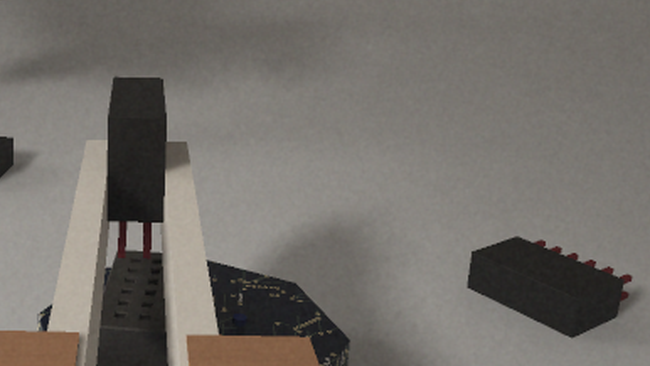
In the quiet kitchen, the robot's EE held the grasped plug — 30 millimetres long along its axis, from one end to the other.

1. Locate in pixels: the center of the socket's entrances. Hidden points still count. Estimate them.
(140, 286)
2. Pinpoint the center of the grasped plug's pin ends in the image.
(135, 230)
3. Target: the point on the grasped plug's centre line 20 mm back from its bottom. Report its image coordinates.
(136, 142)
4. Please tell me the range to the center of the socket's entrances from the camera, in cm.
18.7 cm
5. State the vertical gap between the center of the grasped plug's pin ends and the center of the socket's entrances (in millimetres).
12.6
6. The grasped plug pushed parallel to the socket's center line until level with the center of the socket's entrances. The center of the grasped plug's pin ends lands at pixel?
(133, 283)
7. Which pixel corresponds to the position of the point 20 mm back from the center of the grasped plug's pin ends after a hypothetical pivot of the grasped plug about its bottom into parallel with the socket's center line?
(136, 142)
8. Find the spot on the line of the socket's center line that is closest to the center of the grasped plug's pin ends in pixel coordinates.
(141, 233)
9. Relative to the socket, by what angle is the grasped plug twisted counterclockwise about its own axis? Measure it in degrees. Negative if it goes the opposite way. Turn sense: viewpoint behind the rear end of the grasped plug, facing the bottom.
7
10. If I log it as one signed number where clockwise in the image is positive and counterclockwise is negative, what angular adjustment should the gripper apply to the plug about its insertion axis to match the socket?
7°
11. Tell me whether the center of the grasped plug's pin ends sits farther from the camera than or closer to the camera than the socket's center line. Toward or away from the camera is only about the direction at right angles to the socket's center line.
farther
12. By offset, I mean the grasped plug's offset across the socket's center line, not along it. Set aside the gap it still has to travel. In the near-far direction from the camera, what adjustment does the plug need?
Move it nearer the camera.
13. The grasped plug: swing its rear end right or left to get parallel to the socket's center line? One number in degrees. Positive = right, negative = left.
0
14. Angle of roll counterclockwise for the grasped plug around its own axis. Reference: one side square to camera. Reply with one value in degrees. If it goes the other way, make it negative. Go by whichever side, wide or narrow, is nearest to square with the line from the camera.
0
